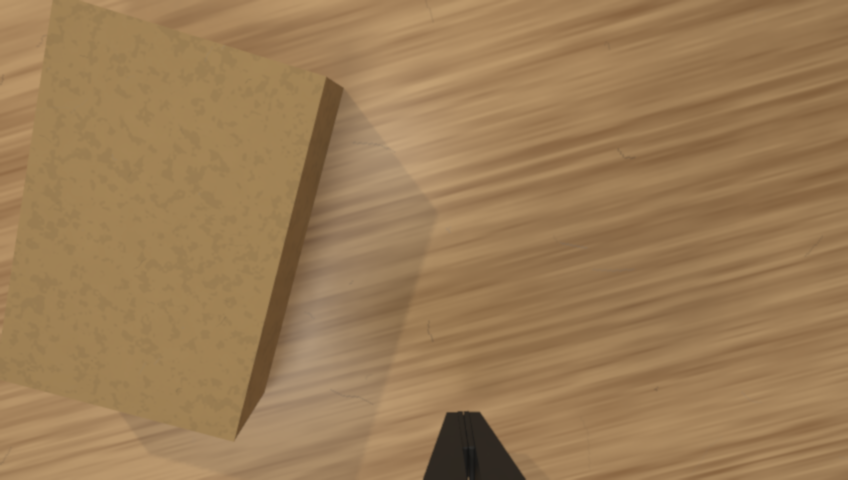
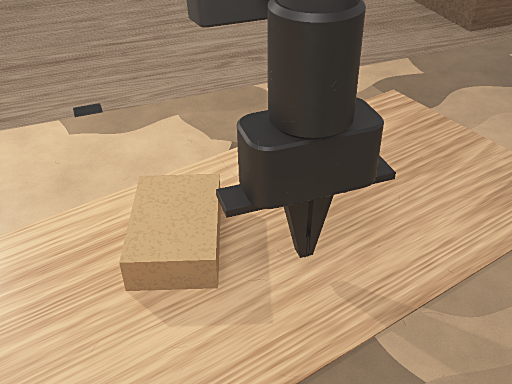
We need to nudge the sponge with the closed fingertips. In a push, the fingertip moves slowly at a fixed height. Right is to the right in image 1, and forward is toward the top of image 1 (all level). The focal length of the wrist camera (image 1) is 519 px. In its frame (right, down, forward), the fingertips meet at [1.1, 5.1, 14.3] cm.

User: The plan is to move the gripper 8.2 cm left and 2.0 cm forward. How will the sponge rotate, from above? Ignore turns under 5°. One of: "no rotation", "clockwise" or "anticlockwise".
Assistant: clockwise

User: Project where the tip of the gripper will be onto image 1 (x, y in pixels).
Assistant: [158, 357]

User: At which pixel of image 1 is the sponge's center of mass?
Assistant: [177, 226]

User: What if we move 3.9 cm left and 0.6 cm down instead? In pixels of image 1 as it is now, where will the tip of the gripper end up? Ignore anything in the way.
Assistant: [323, 414]
